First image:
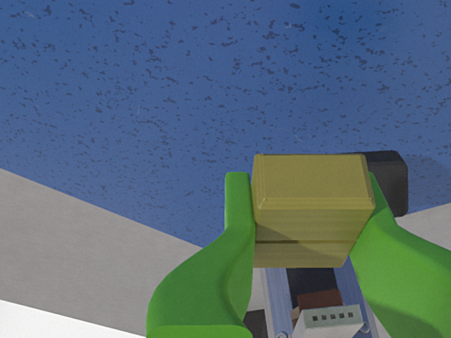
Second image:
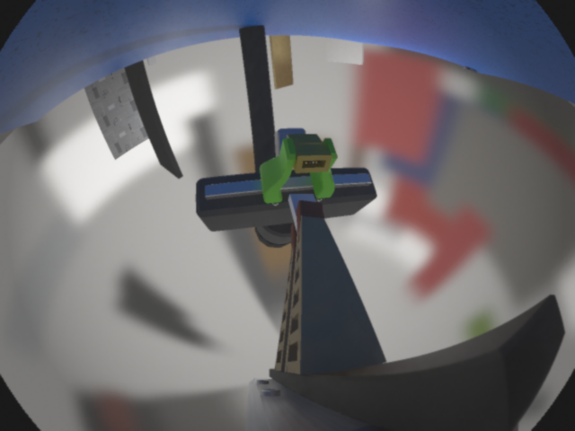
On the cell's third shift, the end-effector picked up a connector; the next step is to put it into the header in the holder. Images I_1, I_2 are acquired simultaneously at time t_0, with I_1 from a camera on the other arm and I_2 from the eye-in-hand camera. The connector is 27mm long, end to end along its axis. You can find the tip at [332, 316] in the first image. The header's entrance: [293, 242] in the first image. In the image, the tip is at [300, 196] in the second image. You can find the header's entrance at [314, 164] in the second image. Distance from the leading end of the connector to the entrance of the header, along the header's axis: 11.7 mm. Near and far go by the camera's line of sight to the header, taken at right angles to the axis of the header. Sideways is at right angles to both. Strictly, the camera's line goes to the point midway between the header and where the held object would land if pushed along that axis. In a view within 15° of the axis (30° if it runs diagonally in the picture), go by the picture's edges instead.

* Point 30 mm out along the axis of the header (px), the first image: [278, 290]
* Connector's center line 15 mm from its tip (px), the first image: [322, 332]
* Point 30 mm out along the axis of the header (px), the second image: [334, 203]
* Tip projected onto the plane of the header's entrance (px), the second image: [295, 182]
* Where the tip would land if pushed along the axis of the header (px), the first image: [344, 299]
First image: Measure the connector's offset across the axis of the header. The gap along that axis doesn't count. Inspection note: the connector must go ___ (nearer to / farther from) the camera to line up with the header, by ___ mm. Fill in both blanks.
Farther from, 6.5 mm
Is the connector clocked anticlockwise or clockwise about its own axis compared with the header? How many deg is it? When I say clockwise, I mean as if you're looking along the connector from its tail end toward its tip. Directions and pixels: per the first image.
5° clockwise
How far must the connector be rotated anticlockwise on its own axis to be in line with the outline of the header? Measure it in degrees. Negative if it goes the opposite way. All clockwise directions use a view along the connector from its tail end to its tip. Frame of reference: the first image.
5
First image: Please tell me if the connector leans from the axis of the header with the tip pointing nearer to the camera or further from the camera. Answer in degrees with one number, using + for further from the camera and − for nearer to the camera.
-3
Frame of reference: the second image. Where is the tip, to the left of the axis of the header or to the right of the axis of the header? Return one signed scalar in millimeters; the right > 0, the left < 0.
-13.9
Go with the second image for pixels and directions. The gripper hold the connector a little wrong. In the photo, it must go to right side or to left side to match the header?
Right side
